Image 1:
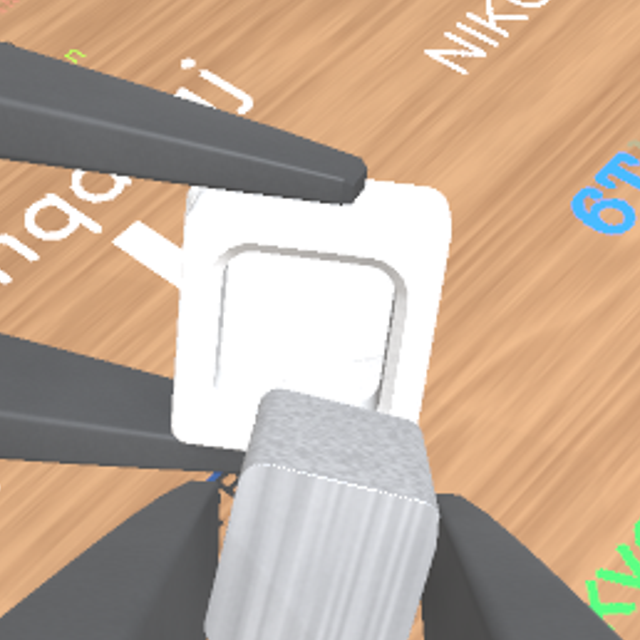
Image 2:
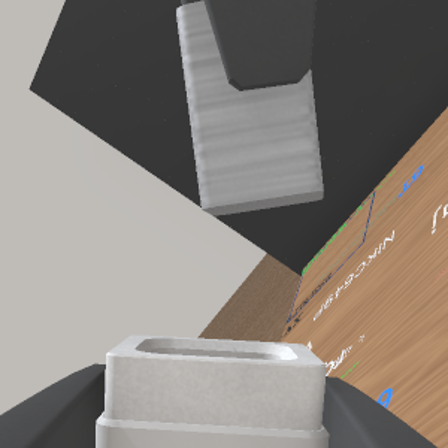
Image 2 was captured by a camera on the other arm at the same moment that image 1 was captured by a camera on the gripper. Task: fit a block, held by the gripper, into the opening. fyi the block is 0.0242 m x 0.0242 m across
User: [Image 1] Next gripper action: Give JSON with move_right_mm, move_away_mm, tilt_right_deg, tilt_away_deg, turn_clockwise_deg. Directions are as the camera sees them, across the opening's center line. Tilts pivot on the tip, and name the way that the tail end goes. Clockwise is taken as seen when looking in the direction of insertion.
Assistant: {"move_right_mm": -6.3, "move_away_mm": -8.4, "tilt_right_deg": 0, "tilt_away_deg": 11, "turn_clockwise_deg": -7}

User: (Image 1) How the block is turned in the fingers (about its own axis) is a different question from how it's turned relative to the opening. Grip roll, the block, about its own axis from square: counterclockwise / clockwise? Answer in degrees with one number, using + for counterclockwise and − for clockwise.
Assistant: -11

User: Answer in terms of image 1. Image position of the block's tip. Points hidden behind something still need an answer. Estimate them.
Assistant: [325, 482]

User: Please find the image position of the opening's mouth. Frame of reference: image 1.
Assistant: [301, 346]

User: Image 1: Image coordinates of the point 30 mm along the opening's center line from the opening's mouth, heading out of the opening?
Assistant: [288, 425]

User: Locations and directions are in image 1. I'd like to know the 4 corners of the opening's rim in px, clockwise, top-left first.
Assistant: [223, 251], [400, 274], [375, 434], [209, 413]

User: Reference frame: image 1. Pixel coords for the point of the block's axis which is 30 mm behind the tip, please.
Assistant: [321, 555]

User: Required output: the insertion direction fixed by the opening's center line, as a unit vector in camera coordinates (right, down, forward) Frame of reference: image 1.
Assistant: [0.08, -0.51, 0.86]

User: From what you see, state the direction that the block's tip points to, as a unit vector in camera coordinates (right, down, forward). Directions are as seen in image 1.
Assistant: [0.05, -0.34, 0.94]

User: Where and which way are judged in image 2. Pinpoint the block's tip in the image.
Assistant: [264, 204]

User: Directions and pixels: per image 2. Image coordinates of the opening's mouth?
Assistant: [216, 348]

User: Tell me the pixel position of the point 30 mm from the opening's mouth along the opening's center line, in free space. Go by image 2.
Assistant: [224, 199]

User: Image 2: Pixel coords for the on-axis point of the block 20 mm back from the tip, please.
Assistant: [253, 104]

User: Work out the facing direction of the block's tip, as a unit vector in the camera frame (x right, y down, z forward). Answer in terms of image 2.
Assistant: [0.13, 0.98, 0.16]

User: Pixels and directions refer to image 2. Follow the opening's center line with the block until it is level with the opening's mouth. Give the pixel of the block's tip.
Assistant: [255, 347]

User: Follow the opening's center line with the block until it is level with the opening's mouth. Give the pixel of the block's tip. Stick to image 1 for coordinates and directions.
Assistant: [333, 397]

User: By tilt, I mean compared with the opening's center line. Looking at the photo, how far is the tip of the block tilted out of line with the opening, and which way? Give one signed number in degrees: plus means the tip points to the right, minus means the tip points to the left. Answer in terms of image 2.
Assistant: 11°

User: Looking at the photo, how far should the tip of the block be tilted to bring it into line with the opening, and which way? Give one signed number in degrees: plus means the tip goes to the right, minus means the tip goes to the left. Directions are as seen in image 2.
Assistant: -11°
